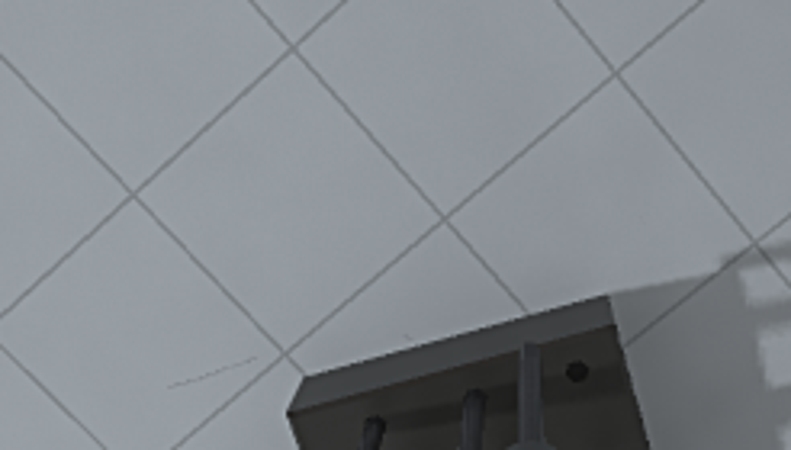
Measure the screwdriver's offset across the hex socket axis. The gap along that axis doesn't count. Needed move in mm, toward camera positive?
-9.0 mm
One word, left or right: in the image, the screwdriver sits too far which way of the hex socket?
left
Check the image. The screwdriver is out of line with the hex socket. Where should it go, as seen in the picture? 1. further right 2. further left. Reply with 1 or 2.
1
